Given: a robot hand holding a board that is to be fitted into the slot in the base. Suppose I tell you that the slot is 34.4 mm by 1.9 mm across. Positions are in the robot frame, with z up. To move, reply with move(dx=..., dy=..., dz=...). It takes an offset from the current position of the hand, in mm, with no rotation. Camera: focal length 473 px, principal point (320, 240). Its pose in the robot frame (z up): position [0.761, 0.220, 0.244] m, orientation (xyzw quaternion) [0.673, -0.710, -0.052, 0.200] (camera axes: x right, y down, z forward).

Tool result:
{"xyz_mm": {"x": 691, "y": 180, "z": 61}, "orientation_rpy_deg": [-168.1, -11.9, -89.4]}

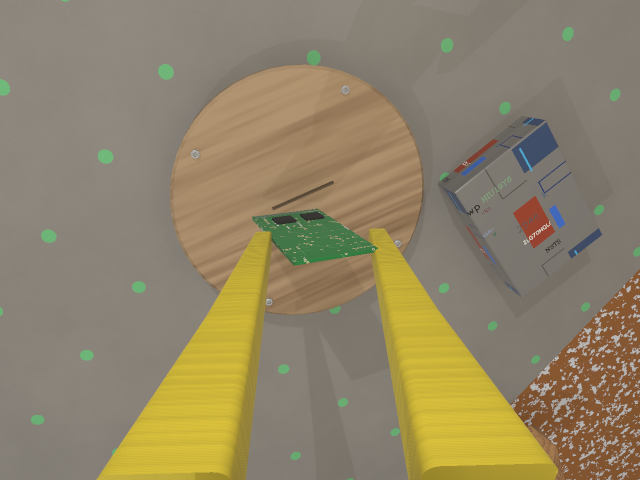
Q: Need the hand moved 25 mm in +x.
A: move(dx=25, dy=0, dz=0)
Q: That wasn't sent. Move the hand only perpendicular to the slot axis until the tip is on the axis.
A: move(dx=7, dy=-10, dz=0)
